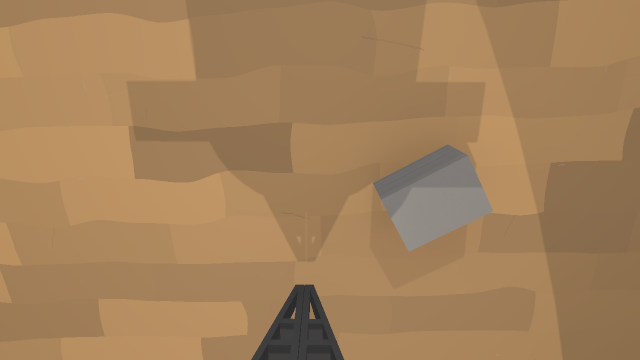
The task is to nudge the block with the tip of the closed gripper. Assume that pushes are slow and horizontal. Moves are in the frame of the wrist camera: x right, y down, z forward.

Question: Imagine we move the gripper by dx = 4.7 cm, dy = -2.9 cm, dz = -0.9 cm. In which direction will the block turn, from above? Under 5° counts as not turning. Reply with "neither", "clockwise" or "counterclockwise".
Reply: counterclockwise

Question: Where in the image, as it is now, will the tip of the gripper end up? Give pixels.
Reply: [432, 218]

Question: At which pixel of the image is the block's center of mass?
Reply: [428, 196]

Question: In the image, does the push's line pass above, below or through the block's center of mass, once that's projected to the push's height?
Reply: Below it
